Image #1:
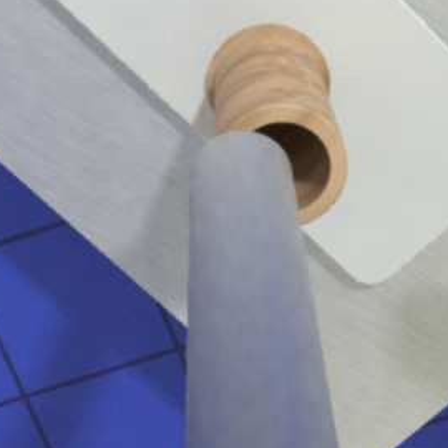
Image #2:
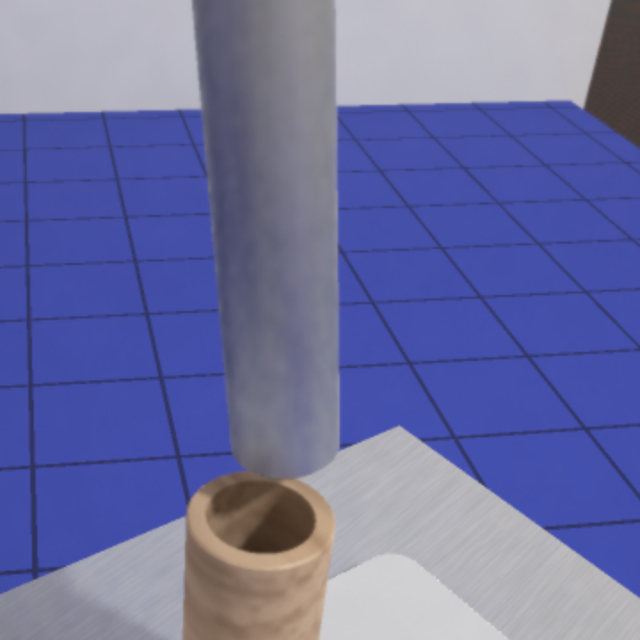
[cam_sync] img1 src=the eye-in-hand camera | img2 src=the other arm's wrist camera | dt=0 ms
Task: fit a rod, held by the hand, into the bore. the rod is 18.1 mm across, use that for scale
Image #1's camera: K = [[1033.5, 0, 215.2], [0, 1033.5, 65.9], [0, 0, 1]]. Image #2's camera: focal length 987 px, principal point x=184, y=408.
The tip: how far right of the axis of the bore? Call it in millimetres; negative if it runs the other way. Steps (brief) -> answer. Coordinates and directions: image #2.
Tip at x=285, y=450, bore at x=260, y=515
Gap along the axis ≈ 8.4 mm
Pushed straight in, it lands at x=281, y=488
Its miss has a component of 18.0 px right
Scale that way ≈ 5.92 px/mm
Offset = 18.0 / 5.92 = 3.0 mm
Answer: 3.0

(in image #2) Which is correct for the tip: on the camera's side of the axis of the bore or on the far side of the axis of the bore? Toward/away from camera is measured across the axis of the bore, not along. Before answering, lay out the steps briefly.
Image #2: tip at x=285, y=450, bore at x=260, y=515
Image #1: tip at x=240, y=173, bore at x=281, y=168
Let g be the gap along the axis, d the offset away from image #2's camera, and s the offset to the right in image #2
s ≈ 3.0 mm
In image #2 it looks 11.3 mm out along the axis: 0.75 g + 0.66 d - 0.01 s = 11.3
In image #1 it looks -7.3 mm across the axis (right is positive): -1.0 d + 0.09 s = -7.3
Solving: g = 8.4 mm, d = 7.6 mm
Answer: Far side

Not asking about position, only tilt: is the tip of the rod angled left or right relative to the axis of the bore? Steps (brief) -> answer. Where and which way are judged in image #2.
Tip at x=285, y=450
50 mm back along its center line: x=271, y=164
If it were straight, that would be at x=314, y=163
The difference has a component of 43.0 px left
At about 7.23 px/mm, that's 43.0 / 7.23 = 5.9 mm
Its back end leans asin(5.9 / 50) = 7° that way, so its tip points right
Answer: Right

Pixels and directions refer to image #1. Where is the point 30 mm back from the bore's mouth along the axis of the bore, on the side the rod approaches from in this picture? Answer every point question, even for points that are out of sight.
x=292, y=240

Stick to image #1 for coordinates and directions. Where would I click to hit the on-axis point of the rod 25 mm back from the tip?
x=246, y=252

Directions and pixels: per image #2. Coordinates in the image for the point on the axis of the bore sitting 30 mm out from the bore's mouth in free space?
x=274, y=363

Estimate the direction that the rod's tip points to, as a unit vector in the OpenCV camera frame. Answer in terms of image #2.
[0.10, 0.82, 0.57]

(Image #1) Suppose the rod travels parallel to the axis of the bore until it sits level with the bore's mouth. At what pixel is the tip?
x=239, y=155

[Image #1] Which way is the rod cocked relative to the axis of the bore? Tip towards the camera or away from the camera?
Towards

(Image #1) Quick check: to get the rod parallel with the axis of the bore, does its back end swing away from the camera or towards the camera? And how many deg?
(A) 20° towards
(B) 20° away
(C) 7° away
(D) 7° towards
D
